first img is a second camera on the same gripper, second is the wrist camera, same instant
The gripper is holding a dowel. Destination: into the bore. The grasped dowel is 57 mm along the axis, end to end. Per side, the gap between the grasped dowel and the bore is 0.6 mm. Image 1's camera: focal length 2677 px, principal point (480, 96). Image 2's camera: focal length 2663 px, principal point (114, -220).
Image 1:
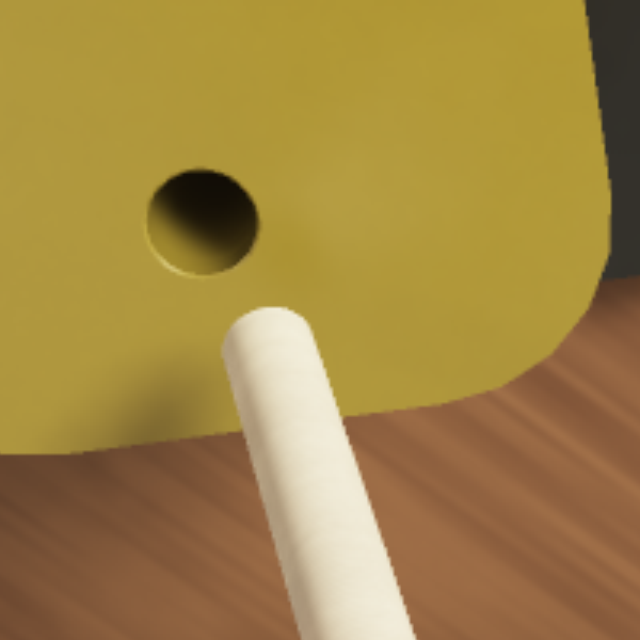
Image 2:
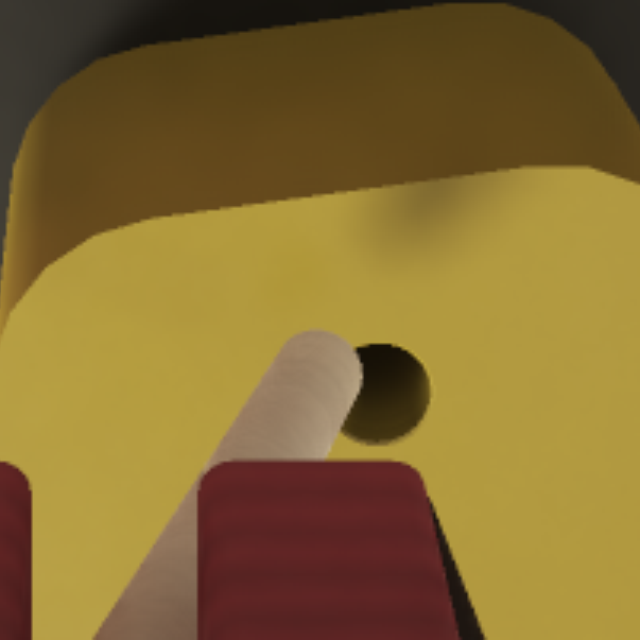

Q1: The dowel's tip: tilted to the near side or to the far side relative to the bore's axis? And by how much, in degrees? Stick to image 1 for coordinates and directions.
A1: 5 deg to the near side
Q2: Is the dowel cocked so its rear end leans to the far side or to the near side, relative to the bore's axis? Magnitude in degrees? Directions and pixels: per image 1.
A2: 5 deg to the far side
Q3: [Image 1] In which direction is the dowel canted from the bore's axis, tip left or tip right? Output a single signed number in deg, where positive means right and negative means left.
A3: -15
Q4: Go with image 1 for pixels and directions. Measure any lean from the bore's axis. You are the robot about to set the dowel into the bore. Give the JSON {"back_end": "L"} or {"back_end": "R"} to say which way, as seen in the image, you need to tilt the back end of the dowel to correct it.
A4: {"back_end": "L"}
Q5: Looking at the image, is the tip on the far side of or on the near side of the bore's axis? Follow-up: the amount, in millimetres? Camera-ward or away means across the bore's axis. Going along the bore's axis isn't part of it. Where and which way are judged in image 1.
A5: 3 mm to the far side
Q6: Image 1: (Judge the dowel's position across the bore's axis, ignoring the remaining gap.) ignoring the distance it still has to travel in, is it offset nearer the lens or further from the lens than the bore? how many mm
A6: further from the lens, 3 mm
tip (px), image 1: (268, 347)
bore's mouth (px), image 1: (201, 224)
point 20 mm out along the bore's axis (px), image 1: (161, 362)
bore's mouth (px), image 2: (378, 394)
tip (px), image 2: (318, 373)
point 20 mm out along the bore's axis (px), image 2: (416, 555)
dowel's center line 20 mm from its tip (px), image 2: (257, 479)
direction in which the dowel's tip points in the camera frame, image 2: [0.22, -0.04, 0.97]
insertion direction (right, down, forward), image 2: [0.00, -0.19, 0.98]
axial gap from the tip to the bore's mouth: 7 mm
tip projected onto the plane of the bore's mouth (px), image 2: (309, 322)
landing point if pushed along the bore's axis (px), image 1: (277, 298)
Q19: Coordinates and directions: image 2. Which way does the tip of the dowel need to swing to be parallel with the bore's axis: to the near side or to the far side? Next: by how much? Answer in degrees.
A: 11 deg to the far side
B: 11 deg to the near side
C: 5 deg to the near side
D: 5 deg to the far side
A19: B
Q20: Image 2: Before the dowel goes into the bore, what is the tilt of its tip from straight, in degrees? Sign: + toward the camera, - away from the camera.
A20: -11°
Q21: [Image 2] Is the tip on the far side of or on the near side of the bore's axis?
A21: near side
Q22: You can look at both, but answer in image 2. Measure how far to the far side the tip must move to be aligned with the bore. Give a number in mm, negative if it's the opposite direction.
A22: 5
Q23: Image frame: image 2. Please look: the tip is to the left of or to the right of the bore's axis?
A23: left
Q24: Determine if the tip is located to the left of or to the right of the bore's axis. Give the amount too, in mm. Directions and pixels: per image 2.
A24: 3 mm left
